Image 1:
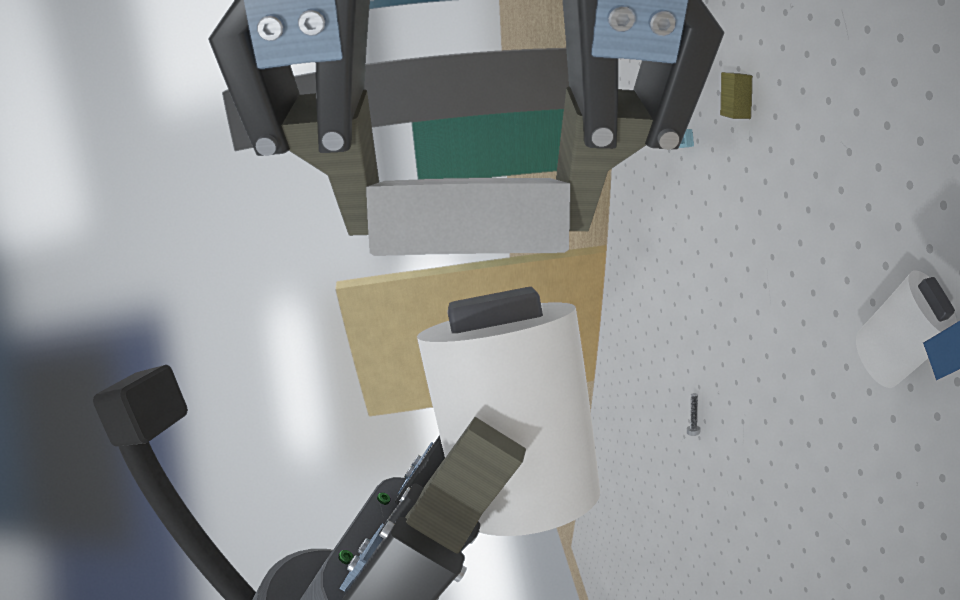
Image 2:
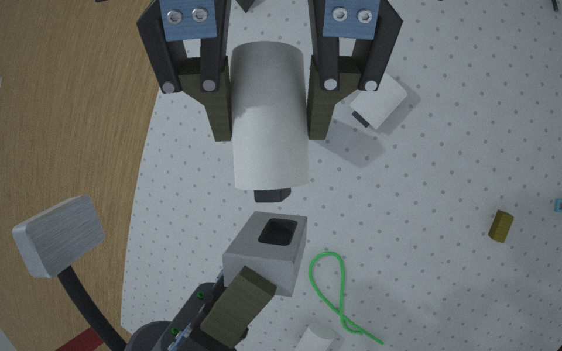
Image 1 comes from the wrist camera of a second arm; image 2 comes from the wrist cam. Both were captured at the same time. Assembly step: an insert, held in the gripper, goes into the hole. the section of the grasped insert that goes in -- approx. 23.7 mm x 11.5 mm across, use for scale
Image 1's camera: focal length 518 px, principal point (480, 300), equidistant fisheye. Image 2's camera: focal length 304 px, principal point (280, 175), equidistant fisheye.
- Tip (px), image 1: (491, 297)
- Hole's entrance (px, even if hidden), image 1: (478, 241)
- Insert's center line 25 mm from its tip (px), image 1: (508, 386)
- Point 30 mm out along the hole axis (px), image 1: (479, 350)
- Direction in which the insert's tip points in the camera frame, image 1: [-0.19, -0.97, -0.17]
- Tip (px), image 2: (274, 198)
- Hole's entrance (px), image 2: (278, 230)
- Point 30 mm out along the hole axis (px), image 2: (280, 164)
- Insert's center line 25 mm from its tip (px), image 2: (271, 140)
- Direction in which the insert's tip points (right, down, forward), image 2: [0.05, 1.00, 0.08]
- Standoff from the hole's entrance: 14.0 mm
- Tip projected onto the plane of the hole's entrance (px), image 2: (273, 227)
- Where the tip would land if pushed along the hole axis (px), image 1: (491, 243)
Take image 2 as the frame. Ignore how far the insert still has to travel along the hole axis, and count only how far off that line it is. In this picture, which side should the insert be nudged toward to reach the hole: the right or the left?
It should be nudged toward the right.
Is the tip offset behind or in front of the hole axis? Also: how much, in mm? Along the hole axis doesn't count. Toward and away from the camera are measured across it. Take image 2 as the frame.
3.7 mm behind
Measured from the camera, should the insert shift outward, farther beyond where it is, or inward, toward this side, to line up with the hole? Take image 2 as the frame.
Inward
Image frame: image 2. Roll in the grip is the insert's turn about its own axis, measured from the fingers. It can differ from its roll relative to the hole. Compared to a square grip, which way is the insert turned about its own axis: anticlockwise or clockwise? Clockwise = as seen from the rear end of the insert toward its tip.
Clockwise
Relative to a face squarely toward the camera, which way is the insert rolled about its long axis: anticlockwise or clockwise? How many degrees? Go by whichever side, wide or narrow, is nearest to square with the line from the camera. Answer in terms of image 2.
14° clockwise
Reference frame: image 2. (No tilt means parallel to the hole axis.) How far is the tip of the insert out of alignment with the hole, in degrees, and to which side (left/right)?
4 degrees, right
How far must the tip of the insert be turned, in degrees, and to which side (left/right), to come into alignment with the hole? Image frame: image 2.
4 degrees, left
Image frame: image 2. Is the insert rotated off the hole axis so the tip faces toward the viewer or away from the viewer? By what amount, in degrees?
11° toward
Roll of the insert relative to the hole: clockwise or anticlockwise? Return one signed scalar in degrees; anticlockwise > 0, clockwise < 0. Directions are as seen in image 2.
-2
